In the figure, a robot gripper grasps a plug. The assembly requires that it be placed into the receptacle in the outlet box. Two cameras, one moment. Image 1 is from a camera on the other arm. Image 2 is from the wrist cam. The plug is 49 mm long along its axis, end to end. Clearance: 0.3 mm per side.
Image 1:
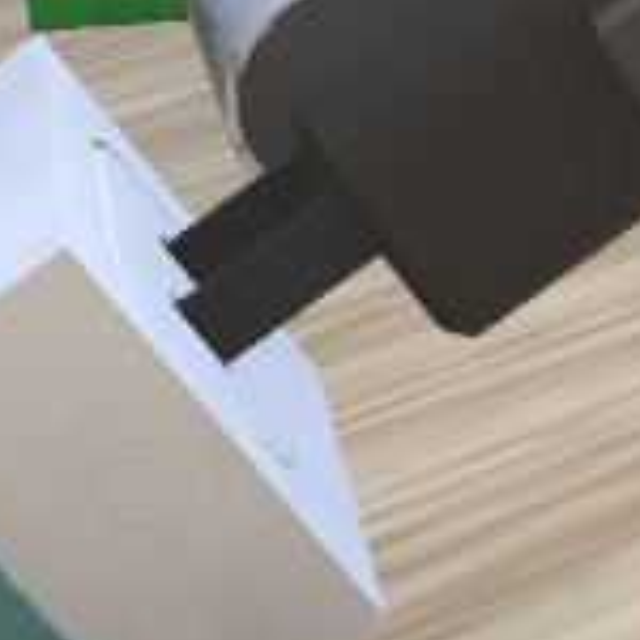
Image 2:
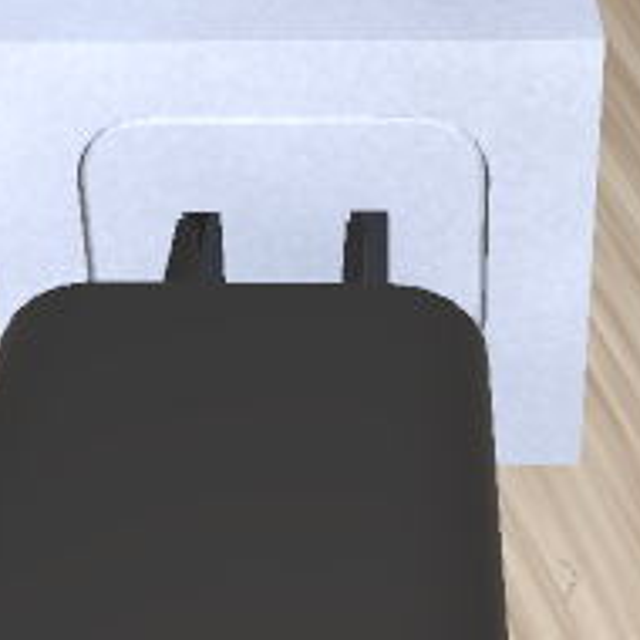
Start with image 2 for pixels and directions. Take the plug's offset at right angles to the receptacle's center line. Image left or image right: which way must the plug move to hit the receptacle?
Image right
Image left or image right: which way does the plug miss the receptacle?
Image left
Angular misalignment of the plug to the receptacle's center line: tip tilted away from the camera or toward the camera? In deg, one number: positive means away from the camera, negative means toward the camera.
0
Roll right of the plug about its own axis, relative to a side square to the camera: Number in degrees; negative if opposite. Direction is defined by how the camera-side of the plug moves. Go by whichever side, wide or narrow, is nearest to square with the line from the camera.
-7
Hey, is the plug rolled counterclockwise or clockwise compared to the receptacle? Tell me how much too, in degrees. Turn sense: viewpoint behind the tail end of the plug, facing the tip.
1° clockwise
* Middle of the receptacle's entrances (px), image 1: [194, 301]
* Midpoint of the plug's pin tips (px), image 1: [195, 303]
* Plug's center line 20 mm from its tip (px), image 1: [392, 160]
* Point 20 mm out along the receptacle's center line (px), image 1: [391, 159]
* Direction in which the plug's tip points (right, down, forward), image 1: [-0.81, 0.56, 0.18]
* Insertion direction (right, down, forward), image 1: [-0.81, 0.56, 0.18]
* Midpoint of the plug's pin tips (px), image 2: [272, 250]
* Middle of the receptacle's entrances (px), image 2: [287, 252]
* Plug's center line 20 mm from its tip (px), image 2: [244, 459]
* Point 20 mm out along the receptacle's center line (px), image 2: [261, 460]
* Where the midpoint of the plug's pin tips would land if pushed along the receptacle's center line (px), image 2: [272, 249]
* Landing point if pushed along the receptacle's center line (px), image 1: [193, 304]
